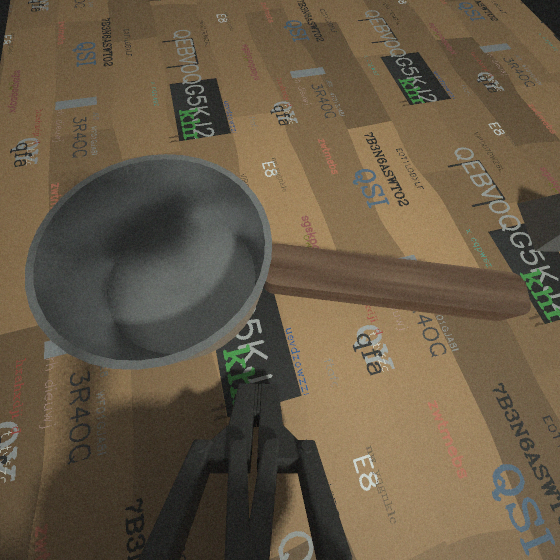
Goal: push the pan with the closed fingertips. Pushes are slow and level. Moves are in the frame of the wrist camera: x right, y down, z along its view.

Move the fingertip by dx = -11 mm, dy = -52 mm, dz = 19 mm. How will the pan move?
It slides, and turns counterclockwise by about 15° (seen from above).
